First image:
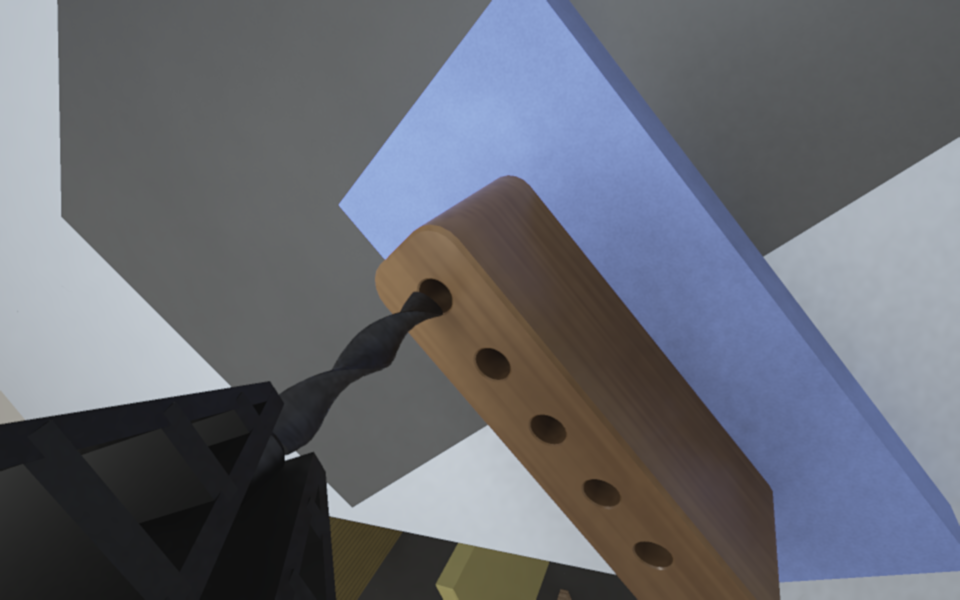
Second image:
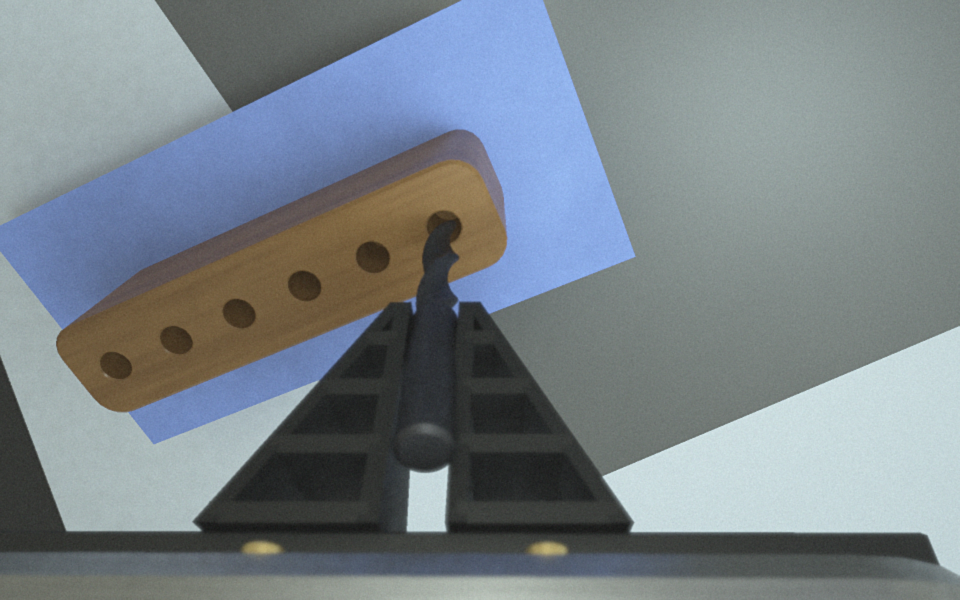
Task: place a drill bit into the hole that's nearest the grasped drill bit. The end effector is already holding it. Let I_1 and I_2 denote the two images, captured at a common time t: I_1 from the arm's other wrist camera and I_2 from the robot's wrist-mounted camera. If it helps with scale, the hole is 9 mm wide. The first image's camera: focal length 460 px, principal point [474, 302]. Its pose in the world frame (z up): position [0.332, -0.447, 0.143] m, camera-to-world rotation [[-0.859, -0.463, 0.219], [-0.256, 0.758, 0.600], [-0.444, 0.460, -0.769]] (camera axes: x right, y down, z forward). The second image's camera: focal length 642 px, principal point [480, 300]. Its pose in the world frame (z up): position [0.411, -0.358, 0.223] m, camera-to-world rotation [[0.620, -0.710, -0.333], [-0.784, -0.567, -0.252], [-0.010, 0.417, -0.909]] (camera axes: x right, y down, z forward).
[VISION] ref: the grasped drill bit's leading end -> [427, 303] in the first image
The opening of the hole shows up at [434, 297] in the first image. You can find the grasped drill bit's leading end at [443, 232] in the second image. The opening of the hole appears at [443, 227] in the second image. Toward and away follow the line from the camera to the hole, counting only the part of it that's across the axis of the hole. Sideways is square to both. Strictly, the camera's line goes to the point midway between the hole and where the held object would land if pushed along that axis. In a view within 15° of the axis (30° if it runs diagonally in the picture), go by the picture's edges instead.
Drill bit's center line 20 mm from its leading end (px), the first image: [374, 349]
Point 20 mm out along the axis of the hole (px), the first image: [382, 343]
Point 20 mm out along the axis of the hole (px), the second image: [438, 255]
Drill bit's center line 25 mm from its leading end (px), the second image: [439, 273]
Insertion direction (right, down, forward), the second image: [0.01, -0.42, 0.91]
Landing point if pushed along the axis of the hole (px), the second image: [443, 228]
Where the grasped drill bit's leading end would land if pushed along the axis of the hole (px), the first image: [434, 297]

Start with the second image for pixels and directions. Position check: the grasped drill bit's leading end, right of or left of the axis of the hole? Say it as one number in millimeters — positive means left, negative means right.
0

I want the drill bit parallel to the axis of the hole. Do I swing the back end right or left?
Left

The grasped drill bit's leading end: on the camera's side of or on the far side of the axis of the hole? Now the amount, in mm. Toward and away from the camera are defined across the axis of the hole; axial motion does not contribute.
0 mm

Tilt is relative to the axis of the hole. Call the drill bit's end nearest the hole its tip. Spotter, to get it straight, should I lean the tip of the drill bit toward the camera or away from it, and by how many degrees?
Away from the camera, 2°

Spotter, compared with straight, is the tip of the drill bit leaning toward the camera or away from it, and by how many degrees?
Toward the camera, 2°

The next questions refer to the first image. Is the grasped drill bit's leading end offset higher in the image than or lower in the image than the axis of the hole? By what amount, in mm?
0 mm

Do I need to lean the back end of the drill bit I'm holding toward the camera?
No.
